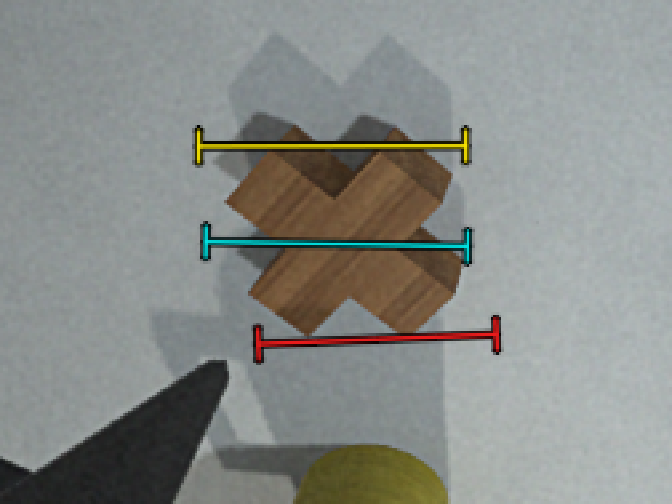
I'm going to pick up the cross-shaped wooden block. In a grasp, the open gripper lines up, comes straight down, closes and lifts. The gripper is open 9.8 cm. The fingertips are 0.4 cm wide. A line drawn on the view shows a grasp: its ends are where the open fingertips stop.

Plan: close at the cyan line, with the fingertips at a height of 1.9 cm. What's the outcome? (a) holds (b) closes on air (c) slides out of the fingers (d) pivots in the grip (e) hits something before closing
a
